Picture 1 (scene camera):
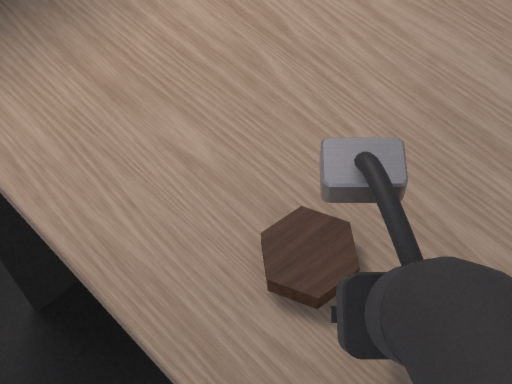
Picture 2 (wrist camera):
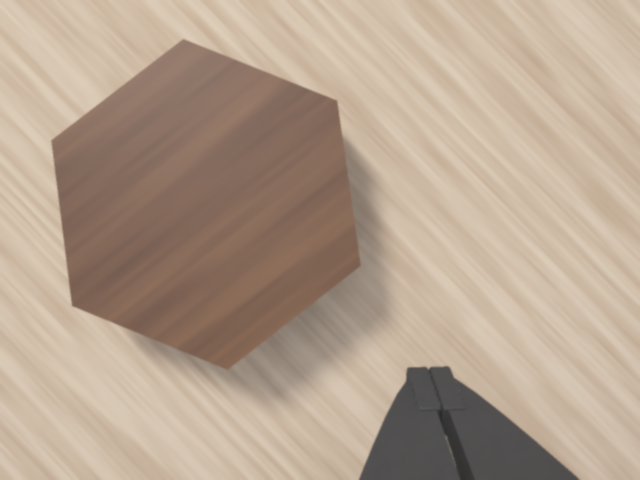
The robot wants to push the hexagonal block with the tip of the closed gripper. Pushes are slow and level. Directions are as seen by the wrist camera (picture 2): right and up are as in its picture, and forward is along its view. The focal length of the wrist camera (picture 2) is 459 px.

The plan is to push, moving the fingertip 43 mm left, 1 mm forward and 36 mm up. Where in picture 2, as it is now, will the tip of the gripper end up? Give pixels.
[281, 255]

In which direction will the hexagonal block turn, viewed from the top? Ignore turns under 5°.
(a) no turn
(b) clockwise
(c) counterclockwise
a
